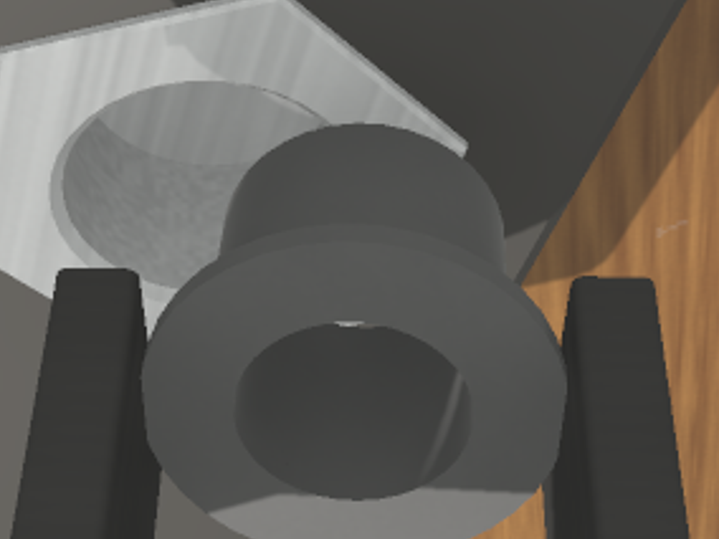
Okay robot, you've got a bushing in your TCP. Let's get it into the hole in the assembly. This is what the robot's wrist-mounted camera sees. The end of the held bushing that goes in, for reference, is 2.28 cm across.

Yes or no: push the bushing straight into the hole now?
No. Swing the bushing's back end 5° right and 10° away from the camera, pivoting on its leading end. Shift the bushing 13 mm left and 1 mm away from the camera. Then guide it straight in.
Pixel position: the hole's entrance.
(209,203)
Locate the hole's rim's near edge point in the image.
(199,90)
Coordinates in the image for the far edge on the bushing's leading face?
(359,352)
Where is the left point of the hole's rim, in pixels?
(62,207)
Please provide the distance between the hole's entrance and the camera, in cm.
13.5 cm
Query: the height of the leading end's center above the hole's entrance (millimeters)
6 mm
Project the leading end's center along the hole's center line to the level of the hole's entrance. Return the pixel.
(359,192)
